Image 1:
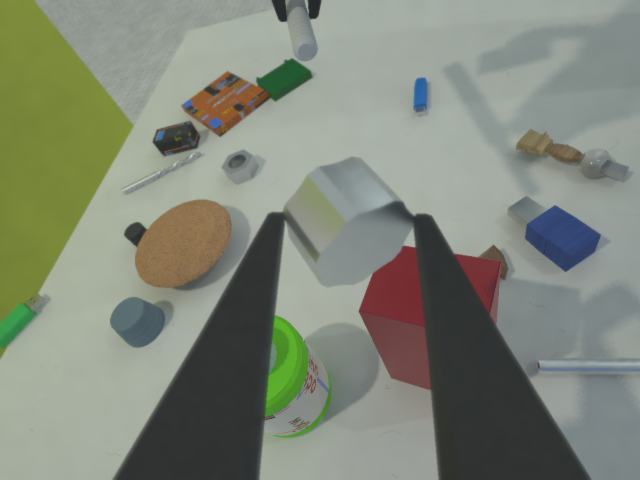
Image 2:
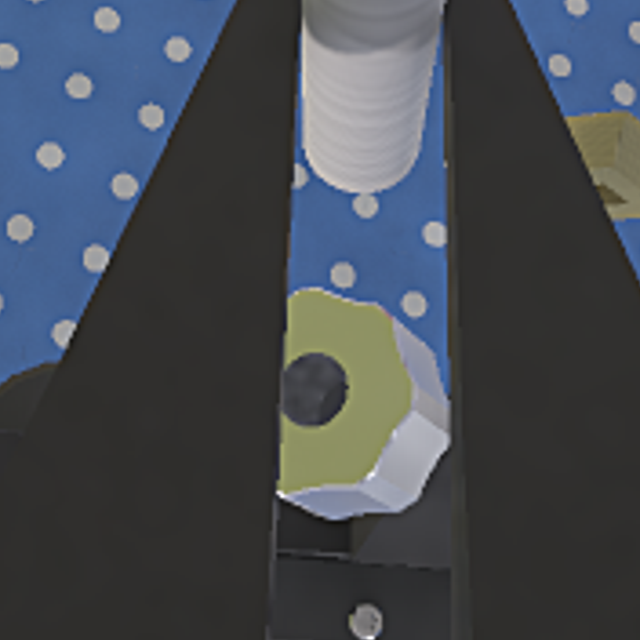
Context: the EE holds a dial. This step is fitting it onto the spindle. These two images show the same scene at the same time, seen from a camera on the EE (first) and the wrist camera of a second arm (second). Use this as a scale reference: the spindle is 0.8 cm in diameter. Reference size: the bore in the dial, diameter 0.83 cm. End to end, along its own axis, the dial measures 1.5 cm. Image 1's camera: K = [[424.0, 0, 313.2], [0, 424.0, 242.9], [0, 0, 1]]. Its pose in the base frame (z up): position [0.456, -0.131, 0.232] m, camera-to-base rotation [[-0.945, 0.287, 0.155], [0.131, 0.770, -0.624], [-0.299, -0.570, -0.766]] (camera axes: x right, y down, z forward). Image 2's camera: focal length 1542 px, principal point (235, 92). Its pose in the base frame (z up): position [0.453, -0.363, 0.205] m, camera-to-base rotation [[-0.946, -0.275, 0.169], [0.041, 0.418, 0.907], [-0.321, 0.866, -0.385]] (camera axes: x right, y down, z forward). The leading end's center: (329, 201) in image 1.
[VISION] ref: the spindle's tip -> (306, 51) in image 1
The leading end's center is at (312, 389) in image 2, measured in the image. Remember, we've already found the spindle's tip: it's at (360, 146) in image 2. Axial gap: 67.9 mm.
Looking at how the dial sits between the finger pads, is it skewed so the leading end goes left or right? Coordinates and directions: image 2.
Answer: left

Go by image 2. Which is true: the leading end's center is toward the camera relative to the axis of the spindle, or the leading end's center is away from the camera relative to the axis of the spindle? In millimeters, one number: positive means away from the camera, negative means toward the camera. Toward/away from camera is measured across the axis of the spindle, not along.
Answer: -1.2

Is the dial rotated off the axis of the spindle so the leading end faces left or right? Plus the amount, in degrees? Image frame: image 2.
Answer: left, 21°

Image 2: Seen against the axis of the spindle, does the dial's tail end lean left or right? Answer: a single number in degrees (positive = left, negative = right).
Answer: -21

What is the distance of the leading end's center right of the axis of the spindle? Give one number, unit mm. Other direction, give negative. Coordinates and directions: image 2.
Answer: -3.1

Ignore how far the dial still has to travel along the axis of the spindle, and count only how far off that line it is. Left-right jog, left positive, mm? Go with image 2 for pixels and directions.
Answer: -3.1 mm

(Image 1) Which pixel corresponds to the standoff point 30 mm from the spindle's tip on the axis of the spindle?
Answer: (319, 105)

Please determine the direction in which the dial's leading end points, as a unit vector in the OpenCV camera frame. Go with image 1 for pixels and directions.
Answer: [-0.49, -0.67, 0.56]

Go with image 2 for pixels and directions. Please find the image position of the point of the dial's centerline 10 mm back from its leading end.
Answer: (344, 410)

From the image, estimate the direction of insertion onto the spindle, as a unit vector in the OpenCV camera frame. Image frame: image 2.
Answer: [-0.04, -0.41, -0.91]

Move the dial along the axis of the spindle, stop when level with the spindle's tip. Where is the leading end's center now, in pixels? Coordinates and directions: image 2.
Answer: (314, 159)

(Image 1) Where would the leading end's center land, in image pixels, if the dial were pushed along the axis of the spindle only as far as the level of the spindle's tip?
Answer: (296, 49)

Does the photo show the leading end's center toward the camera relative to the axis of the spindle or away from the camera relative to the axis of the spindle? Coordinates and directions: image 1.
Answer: toward
